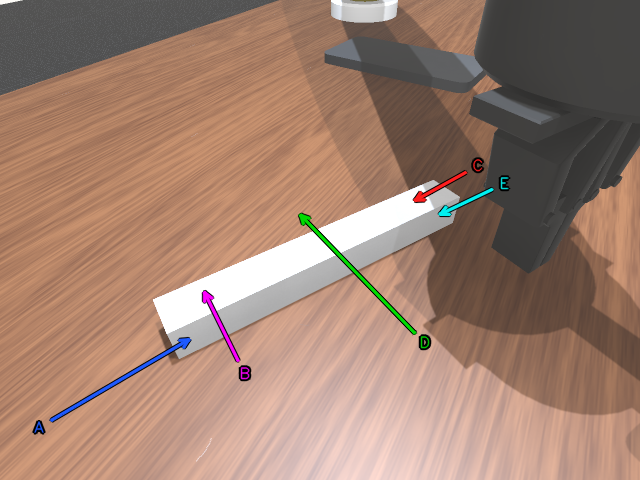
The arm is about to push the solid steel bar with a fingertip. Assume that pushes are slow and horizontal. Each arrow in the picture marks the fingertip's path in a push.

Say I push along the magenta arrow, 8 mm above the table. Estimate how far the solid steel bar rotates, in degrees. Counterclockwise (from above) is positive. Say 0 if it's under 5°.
-19
